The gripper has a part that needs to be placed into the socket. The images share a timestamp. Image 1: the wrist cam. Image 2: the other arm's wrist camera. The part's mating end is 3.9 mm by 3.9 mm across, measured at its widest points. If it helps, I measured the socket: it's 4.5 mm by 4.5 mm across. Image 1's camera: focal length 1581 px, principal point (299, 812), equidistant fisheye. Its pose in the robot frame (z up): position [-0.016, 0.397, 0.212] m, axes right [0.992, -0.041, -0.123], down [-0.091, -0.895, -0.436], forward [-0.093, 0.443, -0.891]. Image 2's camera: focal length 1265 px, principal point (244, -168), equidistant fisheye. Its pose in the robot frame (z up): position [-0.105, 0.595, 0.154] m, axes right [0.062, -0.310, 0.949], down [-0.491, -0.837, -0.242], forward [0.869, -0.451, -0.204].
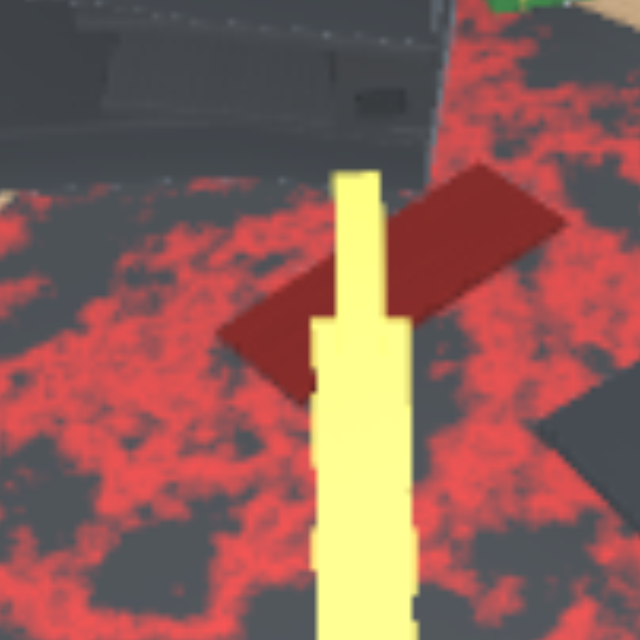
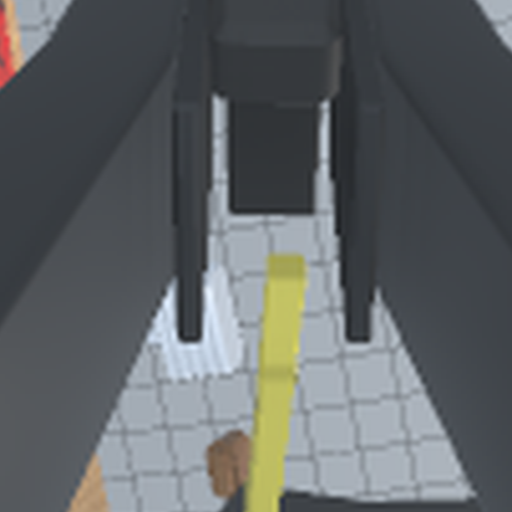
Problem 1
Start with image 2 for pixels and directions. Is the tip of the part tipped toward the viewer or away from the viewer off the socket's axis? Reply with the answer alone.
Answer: Away

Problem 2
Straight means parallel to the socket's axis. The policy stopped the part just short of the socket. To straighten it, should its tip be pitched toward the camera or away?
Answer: Its tip should be pitched toward the camera.

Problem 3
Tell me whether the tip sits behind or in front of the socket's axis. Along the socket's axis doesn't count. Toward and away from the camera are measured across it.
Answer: In front

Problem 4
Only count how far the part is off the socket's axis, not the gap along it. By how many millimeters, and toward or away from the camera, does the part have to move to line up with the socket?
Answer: 3 mm away from the camera.

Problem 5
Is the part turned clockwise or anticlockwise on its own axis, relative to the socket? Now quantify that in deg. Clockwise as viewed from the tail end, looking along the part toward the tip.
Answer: Can't tell exactly from this view: somewhere between 15.0° clockwise and 18.0° anticlockwise. I'd look again from closer, or from another side.

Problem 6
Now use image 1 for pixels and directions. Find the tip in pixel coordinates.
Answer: (357, 182)

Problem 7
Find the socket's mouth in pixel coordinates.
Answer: (382, 103)

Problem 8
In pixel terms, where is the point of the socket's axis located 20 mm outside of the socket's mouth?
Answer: (405, 300)

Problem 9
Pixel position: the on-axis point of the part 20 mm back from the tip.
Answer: (361, 400)

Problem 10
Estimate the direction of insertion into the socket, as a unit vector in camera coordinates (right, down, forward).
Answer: [-0.08, -0.99, 0.14]

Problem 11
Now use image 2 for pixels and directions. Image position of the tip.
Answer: (286, 266)

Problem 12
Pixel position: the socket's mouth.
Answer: (271, 183)

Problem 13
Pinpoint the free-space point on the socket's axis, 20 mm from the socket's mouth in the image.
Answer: (268, 309)

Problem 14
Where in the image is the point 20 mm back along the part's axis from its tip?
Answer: (274, 389)

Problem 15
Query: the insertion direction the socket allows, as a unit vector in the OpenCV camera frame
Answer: [0.00, -0.87, -0.49]

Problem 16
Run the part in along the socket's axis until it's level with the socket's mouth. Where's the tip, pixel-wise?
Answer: (289, 205)

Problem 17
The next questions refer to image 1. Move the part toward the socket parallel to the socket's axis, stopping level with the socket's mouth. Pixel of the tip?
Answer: (347, 95)

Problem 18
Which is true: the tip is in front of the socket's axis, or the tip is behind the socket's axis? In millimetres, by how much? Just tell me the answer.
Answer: 2 mm in front

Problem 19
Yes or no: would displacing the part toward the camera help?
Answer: No
